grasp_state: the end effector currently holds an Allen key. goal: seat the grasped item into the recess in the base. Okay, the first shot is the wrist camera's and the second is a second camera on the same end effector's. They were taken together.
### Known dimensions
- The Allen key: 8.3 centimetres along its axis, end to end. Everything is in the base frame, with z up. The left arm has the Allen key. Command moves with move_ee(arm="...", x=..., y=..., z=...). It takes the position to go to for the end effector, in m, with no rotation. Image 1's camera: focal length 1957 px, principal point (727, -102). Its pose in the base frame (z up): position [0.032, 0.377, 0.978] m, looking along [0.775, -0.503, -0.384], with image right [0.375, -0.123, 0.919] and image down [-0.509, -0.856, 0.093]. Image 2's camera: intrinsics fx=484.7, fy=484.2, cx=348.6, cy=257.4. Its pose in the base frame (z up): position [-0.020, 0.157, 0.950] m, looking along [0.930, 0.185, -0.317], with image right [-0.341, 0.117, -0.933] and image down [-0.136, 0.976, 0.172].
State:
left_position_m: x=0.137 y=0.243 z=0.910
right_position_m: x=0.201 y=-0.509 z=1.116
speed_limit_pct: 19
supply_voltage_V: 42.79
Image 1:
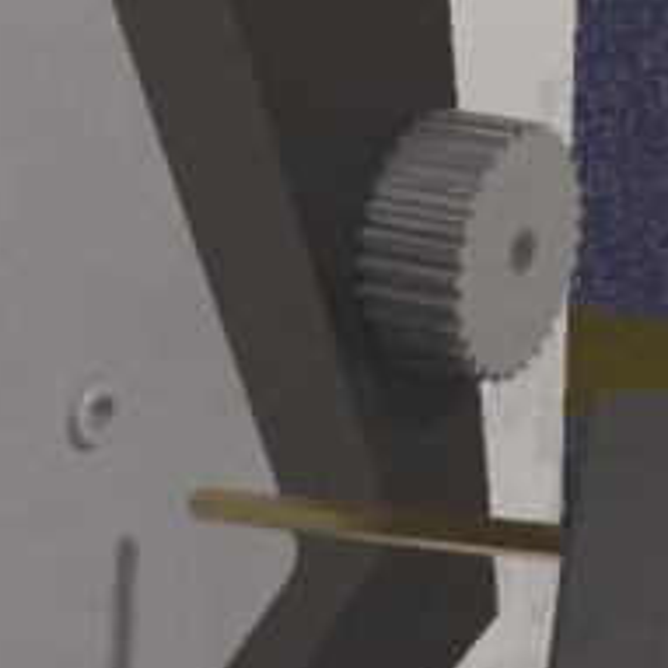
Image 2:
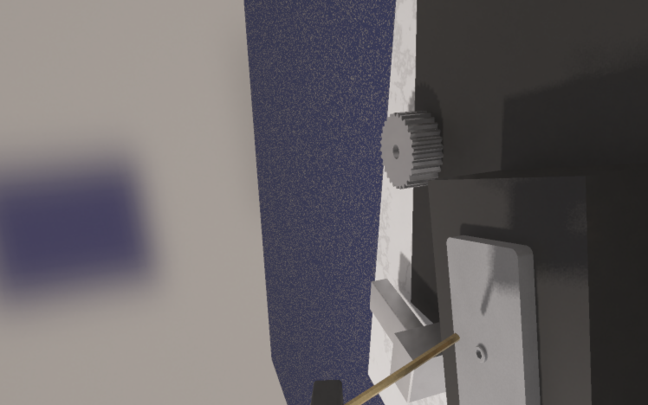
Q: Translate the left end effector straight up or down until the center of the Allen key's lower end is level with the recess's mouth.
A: move_ee(arm="left", x=0.137, y=0.243, z=0.901)
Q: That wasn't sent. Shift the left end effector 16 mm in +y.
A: move_ee(arm="left", x=0.137, y=0.259, z=0.910)
